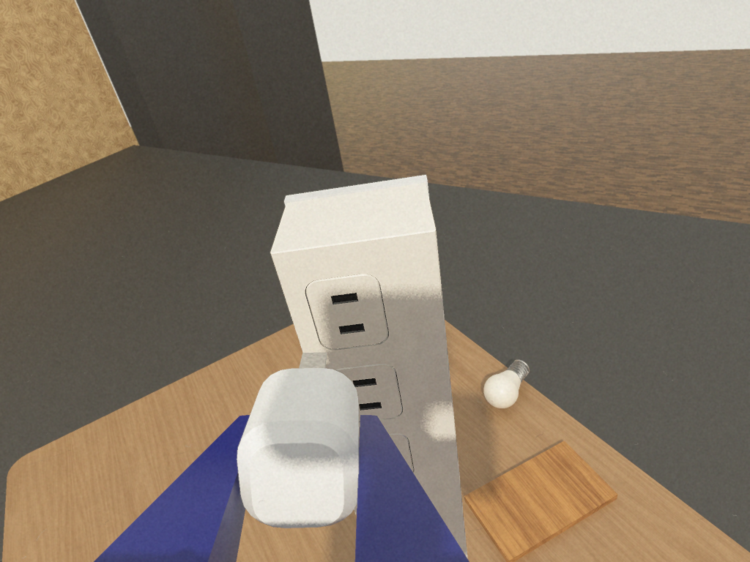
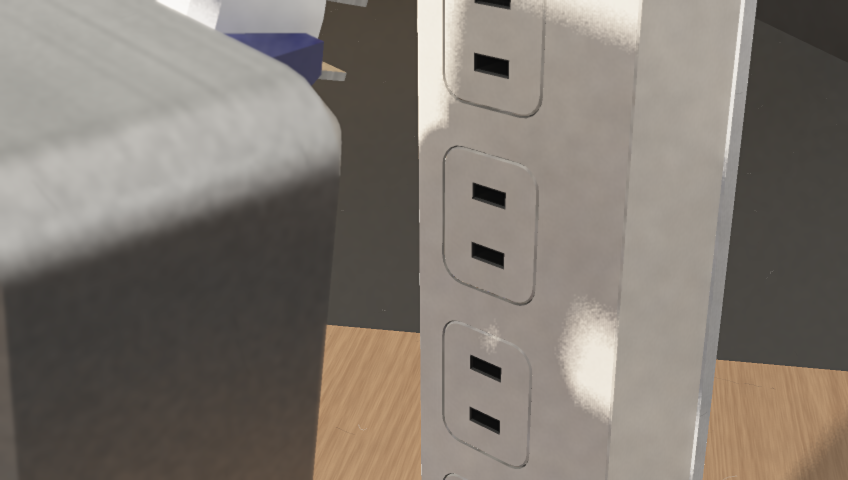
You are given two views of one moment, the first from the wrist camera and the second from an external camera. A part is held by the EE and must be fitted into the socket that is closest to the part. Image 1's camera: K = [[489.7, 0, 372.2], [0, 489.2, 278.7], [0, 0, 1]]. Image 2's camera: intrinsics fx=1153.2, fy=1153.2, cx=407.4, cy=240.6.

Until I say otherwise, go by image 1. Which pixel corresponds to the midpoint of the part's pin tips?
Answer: [315, 375]

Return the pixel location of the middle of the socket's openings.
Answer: [348, 314]

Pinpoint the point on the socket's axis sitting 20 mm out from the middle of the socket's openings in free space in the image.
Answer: [345, 357]

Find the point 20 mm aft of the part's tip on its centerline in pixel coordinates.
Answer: [308, 417]

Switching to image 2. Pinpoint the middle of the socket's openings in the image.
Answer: [491, 31]

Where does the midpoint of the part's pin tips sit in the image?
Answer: [344, 34]

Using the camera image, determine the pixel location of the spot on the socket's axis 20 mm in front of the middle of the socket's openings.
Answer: [417, 53]

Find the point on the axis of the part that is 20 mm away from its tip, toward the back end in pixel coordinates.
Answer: [259, 22]

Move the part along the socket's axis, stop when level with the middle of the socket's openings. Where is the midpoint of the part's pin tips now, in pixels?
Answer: [463, 3]

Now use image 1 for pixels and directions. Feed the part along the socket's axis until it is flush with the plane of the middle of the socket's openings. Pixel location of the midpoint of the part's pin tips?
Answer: [324, 306]

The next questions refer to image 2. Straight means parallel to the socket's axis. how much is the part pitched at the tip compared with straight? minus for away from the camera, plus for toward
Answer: -10°

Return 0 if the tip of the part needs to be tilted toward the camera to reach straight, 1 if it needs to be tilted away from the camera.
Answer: 0

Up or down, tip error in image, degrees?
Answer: Down 14°

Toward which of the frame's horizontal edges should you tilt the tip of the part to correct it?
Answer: Toward the top edge

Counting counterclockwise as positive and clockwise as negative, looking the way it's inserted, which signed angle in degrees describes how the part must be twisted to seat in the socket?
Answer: 9°

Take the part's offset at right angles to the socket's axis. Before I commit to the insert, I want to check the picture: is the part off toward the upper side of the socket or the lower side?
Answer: It's off toward the upper side in the picture.

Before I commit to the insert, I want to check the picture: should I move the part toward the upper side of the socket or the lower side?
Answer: Move it toward the lower side in the picture.

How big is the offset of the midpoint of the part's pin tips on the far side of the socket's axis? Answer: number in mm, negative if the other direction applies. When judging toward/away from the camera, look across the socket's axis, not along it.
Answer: +5

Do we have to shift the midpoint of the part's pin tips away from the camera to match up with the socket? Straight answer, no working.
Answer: no

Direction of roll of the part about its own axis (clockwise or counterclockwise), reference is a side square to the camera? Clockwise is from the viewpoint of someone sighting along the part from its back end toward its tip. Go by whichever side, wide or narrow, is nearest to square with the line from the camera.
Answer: clockwise
